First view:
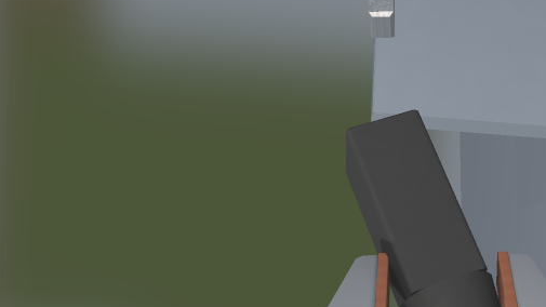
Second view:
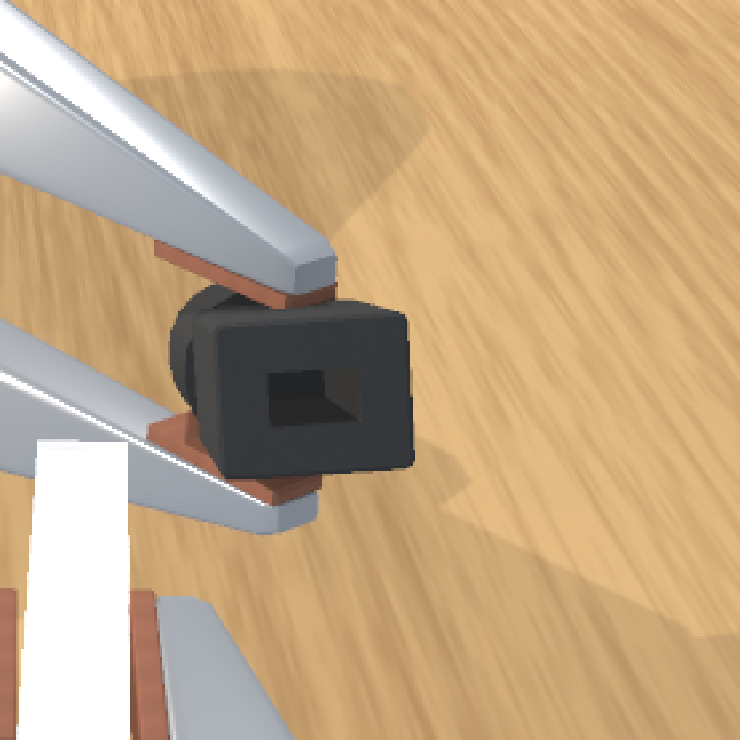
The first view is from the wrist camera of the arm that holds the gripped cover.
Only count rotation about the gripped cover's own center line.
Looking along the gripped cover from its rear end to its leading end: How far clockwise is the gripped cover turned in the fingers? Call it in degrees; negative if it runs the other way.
5.0

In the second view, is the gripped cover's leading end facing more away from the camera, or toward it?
Toward

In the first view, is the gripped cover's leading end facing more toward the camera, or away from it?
Away
